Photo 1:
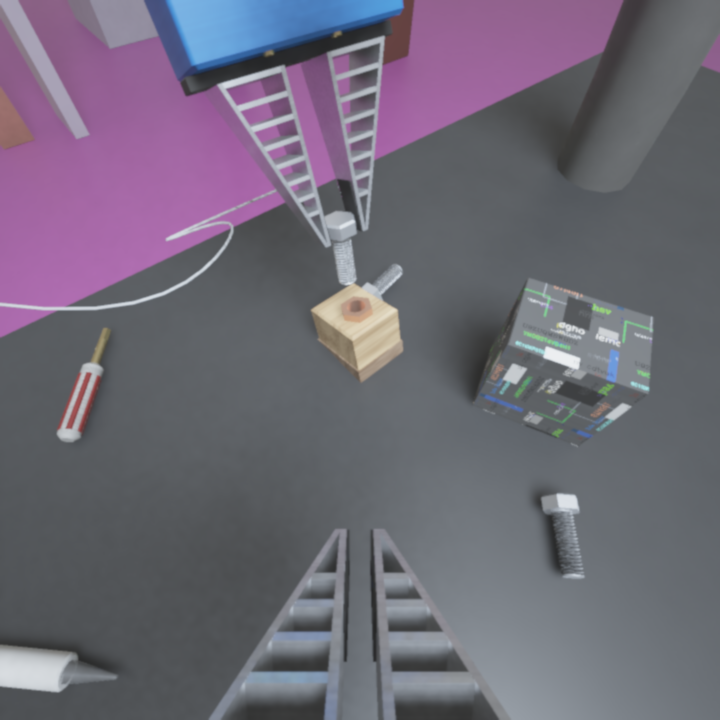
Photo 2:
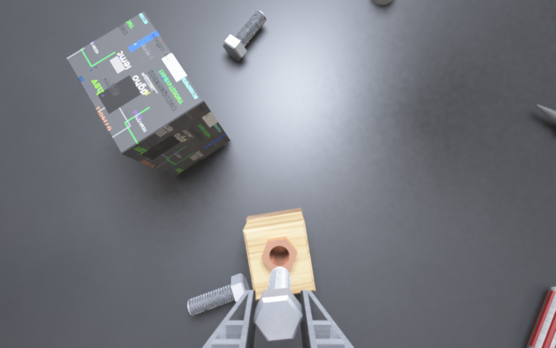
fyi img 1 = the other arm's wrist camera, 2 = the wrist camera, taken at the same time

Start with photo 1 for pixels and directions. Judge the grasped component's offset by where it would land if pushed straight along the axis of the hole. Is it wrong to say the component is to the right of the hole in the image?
Yes
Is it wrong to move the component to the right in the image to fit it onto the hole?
No
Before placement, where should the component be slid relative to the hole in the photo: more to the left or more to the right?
It should be slid more to the right.
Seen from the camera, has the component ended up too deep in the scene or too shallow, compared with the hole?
Too deep
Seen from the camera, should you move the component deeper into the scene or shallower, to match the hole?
Shallower
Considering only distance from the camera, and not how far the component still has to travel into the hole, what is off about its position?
It is too far from the camera
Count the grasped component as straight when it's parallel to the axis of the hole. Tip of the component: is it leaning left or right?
Left.
